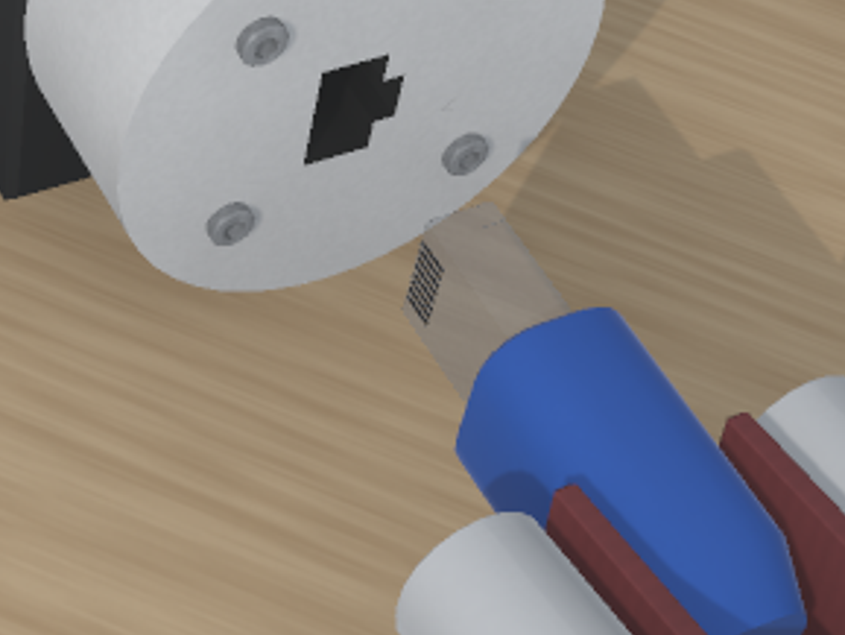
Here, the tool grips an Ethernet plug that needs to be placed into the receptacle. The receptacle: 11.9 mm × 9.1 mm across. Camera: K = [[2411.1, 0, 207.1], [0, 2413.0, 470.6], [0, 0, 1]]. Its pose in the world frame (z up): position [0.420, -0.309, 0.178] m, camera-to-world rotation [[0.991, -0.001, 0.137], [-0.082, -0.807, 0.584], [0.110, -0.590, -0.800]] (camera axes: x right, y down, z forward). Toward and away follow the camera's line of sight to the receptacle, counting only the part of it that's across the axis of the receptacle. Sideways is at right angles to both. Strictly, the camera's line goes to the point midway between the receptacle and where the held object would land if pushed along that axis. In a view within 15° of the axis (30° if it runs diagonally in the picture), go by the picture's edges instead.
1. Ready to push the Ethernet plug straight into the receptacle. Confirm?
Yes. It's lined up and straight, so push it straight in.
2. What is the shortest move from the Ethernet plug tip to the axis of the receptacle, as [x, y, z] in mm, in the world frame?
[0.1, 0.0, -0.1]
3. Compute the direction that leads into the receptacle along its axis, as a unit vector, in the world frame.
[-0.37, 0.93, 0.00]
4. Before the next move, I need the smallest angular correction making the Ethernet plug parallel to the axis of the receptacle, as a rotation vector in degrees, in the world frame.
[0, 0, 0]
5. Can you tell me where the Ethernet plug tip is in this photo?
(445, 255)
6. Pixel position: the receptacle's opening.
(345, 110)
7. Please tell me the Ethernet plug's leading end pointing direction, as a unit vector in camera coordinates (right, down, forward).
[-0.45, -0.75, 0.49]
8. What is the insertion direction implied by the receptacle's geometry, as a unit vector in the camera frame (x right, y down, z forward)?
[-0.44, -0.75, 0.49]
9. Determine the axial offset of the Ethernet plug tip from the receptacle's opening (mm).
18 mm
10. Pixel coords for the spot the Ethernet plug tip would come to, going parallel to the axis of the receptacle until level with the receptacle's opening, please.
(344, 110)
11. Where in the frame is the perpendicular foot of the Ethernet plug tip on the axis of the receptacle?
(445, 255)
